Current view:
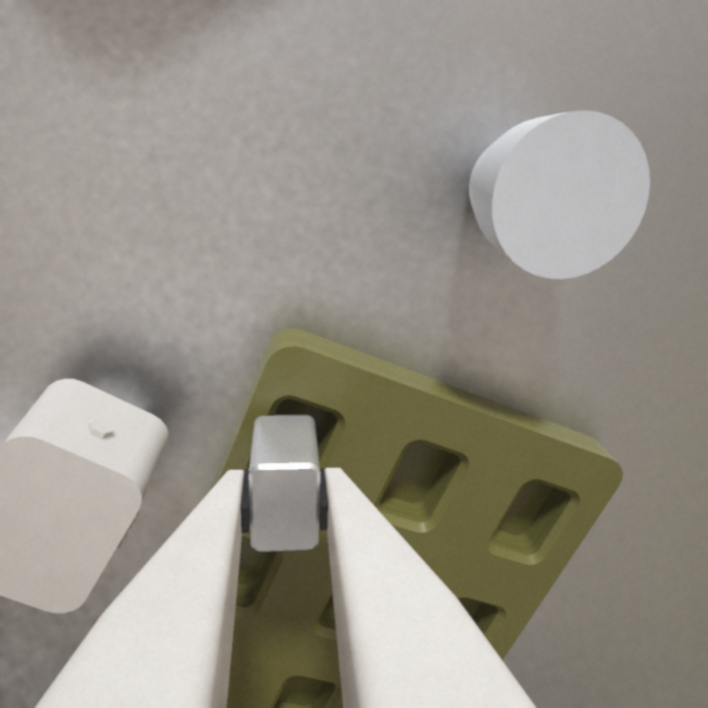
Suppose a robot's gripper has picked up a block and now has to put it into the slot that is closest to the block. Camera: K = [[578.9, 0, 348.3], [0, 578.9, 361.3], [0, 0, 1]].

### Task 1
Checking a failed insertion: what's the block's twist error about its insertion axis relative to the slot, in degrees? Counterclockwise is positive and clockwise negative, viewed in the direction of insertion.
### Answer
21°

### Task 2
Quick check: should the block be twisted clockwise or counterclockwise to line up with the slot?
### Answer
clockwise

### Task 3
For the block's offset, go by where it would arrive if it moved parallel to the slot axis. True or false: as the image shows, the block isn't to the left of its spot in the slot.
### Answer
False

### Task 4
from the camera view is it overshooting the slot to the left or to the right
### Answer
to the left
